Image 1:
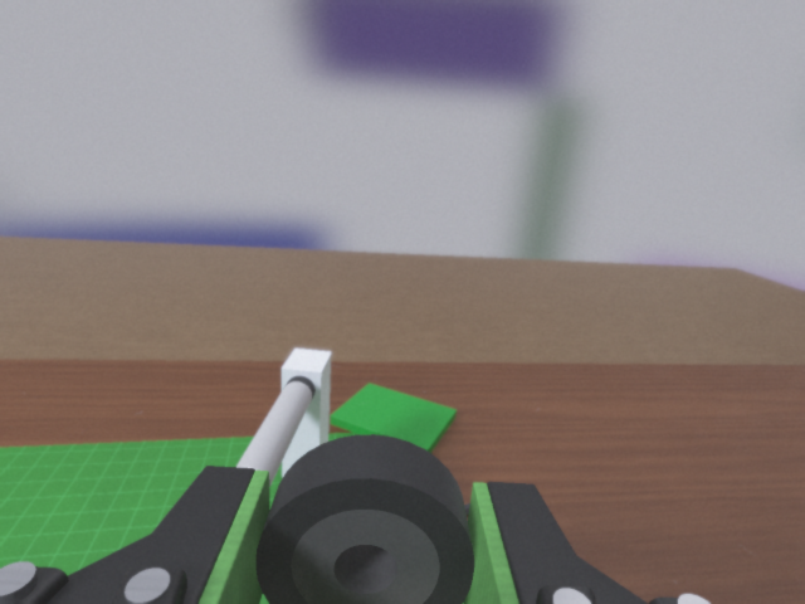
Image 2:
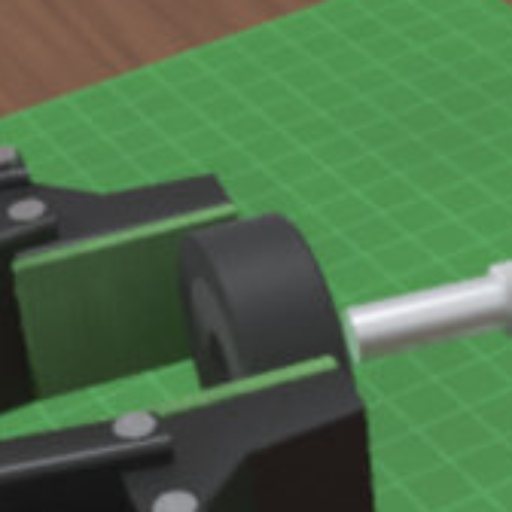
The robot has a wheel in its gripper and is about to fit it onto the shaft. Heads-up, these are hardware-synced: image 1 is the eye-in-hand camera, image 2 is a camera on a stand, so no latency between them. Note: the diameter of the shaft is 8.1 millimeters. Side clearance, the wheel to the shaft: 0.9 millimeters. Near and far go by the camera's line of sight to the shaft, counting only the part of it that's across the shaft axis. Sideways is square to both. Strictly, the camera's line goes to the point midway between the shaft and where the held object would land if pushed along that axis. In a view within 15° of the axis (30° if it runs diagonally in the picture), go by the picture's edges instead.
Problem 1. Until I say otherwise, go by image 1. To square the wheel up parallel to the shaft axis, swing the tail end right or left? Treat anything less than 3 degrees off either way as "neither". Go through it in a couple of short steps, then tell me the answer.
Leading end at (369, 513)
10 mm back along its center line: (366, 559)
If it were straight, that would be at (361, 559)
The difference has a component of 4.4 px right
At about 6.23 px/mm, that's 4.4 / 6.23 = 0.7 mm
Its tail end leans asin(0.7 / 10) = 4° that way, so its leading end points left
Final answer: Left
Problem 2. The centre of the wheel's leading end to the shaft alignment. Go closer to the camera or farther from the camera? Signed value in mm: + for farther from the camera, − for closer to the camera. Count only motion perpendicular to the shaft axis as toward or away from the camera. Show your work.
Image 1: leading end at (369, 513), shaft at (213, 549)
Image 2: leading end at (313, 343), shaft at (351, 337)
Let g be the gap along the axis, d the offset away from image 1's camera, and s the offset to the right in image 1
s ≈ 26.3 mm
In image 1 it looks -14.8 mm out along the axis: 0.77 g + 0.63 d - 0.08 s = -14.8
In image 2 it looks 4.8 mm out along the axis: 0.98 g + 0.15 d - 0.11 s = 4.8
Solving: g = 13.5 mm, d = -36.6 mm
Final answer: 36.6
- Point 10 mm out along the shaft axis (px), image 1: (192, 588)
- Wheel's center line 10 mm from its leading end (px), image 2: (236, 364)
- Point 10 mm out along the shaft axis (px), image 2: (284, 353)
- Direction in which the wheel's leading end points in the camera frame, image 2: [0.95, -0.25, 0.19]
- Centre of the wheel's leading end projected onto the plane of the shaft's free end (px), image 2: (415, 319)
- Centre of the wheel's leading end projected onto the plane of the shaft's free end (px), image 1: (377, 466)
